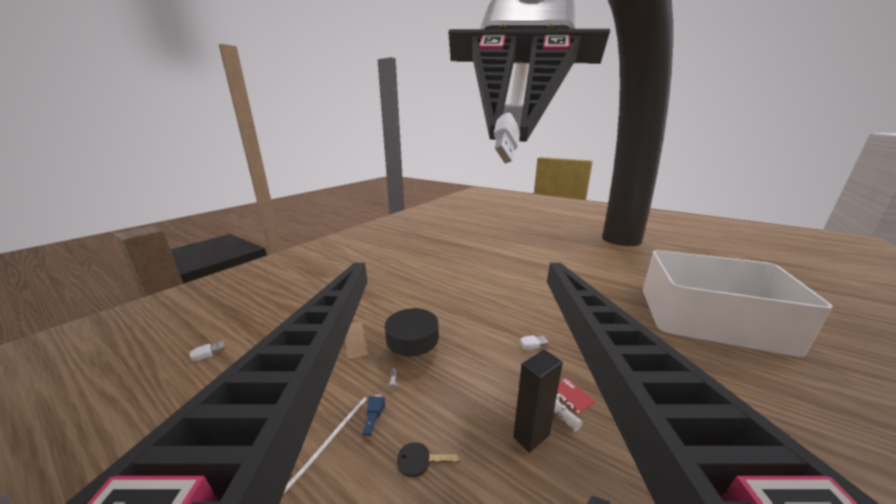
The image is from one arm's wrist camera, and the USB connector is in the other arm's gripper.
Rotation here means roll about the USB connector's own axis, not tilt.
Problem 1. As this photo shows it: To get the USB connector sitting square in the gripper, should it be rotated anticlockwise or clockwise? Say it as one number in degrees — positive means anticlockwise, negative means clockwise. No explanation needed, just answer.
-32
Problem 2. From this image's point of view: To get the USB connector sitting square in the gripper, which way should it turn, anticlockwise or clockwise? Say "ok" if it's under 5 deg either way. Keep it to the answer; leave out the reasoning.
clockwise
